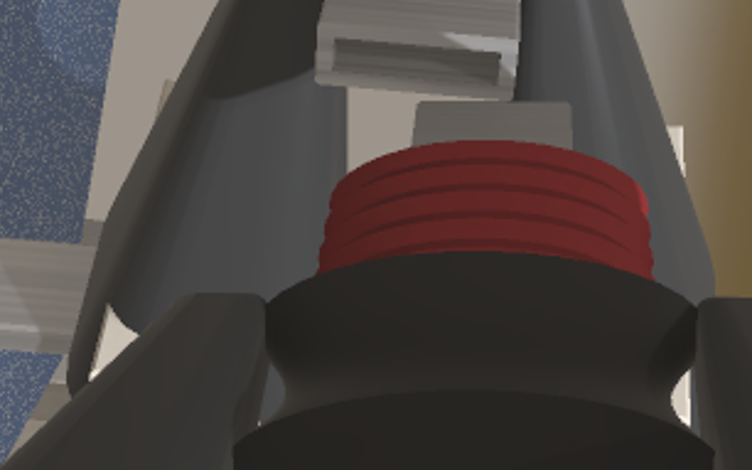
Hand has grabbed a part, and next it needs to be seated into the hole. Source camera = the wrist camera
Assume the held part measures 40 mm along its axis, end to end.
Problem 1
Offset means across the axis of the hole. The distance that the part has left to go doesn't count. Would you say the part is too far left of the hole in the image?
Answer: No
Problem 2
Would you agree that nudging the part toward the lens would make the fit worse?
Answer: No
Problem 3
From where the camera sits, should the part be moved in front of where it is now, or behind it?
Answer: in front
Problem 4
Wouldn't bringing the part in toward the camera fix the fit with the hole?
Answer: Yes
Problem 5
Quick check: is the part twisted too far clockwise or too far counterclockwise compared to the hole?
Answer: counterclockwise
